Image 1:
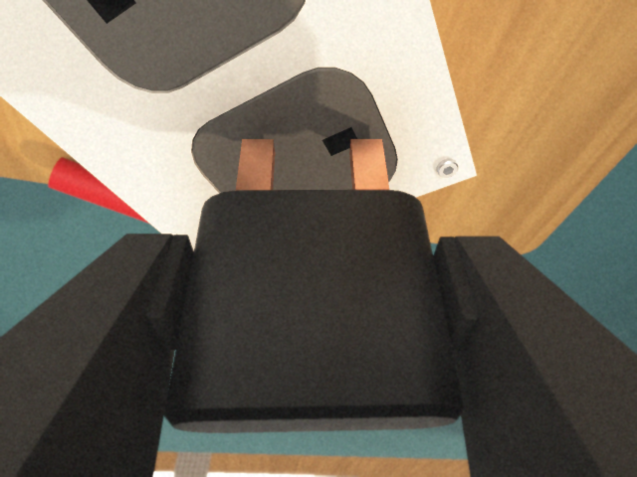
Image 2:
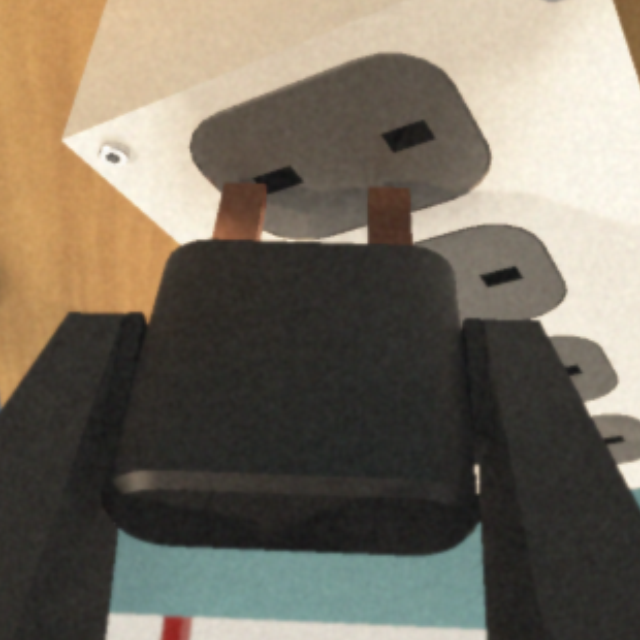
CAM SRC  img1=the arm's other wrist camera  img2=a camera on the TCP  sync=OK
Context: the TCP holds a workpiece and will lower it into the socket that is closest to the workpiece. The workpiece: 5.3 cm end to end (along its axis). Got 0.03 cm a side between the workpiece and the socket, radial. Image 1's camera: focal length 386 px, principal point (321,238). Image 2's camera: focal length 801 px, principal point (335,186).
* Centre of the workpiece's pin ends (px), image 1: (312,144)
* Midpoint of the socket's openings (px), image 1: (295,161)
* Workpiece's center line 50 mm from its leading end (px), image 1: (315,402)
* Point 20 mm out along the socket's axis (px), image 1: (291,225)
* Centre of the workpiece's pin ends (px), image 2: (317,192)
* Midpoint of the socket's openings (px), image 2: (341,159)
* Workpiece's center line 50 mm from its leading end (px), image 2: (291,497)
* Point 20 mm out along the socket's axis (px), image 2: (339,270)
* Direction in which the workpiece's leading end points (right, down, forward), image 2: [0.04, -0.64, 0.77]
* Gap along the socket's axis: 2.0 mm
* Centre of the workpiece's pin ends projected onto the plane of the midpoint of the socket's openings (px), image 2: (317,183)
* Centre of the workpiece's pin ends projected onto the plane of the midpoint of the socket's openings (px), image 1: (312,139)
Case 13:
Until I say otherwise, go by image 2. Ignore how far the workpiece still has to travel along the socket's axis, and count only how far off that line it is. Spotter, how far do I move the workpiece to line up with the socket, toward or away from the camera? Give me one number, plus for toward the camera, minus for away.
+5.8 mm
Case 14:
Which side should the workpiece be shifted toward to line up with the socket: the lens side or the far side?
the lens side
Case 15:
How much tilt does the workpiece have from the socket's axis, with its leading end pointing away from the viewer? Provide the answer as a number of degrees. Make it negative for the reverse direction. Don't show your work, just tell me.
10
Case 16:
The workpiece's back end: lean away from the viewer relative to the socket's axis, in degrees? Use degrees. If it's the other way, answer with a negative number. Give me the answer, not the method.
-10
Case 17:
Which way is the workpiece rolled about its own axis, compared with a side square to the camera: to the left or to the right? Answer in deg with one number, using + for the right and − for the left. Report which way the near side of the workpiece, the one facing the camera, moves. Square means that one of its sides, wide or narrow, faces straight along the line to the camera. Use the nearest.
-4
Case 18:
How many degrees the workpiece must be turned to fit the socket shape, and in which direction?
28° counterclockwise
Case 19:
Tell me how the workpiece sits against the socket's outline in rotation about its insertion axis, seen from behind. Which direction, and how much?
Clockwise, 28 degrees
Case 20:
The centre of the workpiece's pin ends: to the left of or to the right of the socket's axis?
Left
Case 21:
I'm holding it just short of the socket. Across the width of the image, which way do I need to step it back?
To the right.
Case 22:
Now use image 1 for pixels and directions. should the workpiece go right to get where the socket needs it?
no
